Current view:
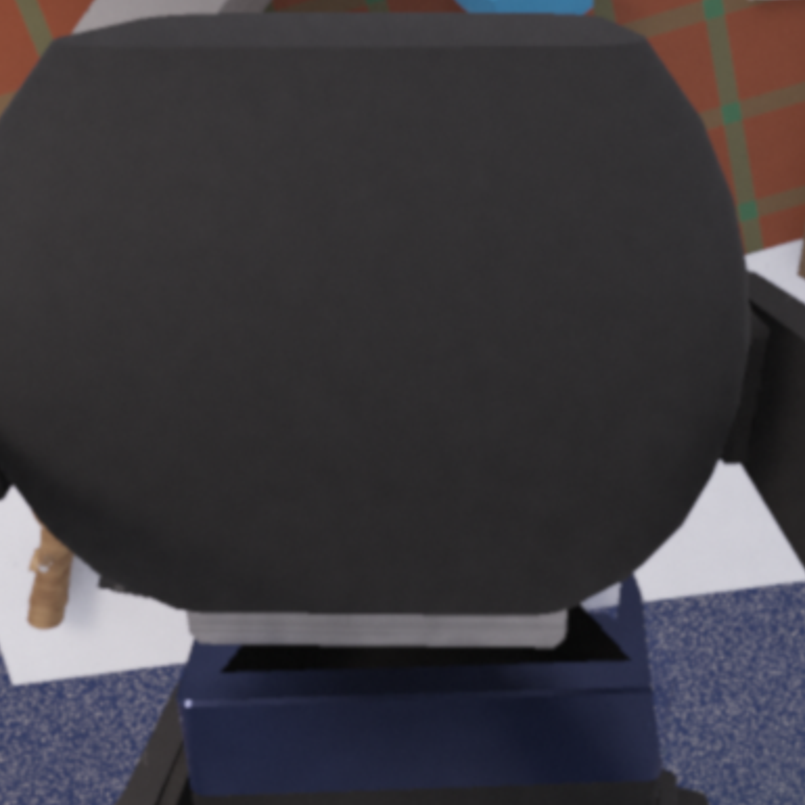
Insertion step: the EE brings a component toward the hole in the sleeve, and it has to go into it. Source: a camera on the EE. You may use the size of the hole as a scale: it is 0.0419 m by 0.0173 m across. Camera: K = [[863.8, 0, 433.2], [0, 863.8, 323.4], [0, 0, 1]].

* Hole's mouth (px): (424, 607)
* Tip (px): (381, 600)
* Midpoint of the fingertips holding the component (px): (369, 324)
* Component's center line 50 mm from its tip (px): (364, 101)
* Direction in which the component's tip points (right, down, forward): [0.00, 0.92, 0.40]
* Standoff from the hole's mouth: 5.7 mm
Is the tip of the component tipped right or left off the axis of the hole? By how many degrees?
0°
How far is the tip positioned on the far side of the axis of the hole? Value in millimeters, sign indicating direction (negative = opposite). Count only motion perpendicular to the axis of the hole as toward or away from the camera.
-5.1
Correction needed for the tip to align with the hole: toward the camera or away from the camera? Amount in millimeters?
Away, 5.1 mm
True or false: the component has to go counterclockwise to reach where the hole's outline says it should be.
True.
